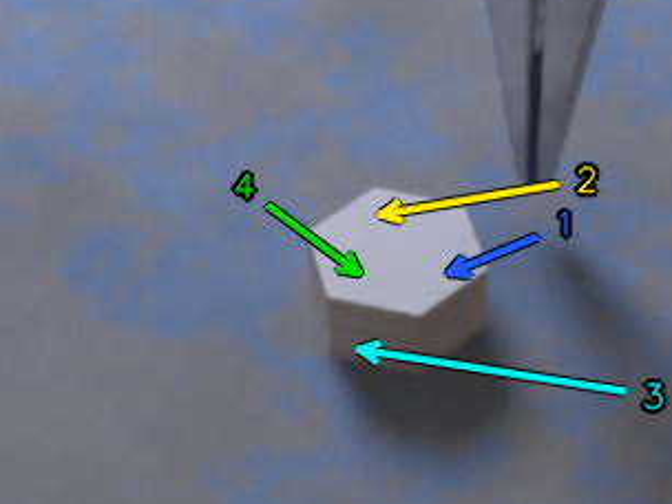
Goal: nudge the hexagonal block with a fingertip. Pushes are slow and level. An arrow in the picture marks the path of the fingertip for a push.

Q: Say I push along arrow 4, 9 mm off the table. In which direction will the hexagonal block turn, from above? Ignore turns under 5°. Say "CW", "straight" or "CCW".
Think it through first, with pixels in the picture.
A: The push goes from [268, 206] to [358, 273].
In the picture, it goes mostly right.
The center of mass is at [397, 279].
The push's line passes below the center of mass.
Pushing right, below the center of mass, turns it counterclockwise.
Answer: CCW
